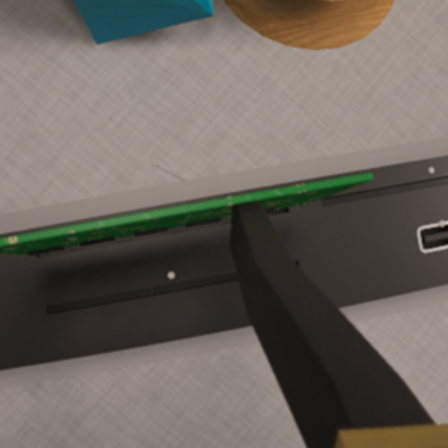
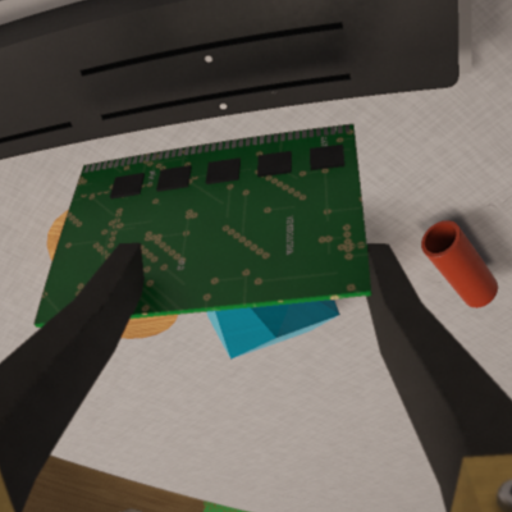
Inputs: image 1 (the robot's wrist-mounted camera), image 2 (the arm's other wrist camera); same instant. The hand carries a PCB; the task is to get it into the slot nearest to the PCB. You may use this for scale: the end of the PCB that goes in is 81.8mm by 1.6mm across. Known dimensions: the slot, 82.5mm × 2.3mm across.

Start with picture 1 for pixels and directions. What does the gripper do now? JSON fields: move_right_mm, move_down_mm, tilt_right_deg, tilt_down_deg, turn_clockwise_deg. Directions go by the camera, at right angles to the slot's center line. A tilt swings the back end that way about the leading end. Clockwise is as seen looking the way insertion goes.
{"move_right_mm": -0.2, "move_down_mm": -0.1, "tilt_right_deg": 0, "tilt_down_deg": 0, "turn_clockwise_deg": 0}

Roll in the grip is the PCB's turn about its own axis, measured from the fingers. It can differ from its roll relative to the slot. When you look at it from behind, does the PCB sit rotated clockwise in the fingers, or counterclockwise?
counterclockwise
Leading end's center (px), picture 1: (166, 226)
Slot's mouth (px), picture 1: (163, 230)
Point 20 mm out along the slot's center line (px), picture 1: (165, 227)
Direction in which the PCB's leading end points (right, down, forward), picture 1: [-0.02, 0.04, 1.00]
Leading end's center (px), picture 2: (212, 144)
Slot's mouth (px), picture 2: (220, 95)
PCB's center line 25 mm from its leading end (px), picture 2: (202, 205)
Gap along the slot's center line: 0.0245 m
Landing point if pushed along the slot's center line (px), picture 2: (219, 95)
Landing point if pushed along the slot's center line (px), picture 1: (163, 231)

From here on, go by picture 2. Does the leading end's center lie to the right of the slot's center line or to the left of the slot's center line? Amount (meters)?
0.0003 m left
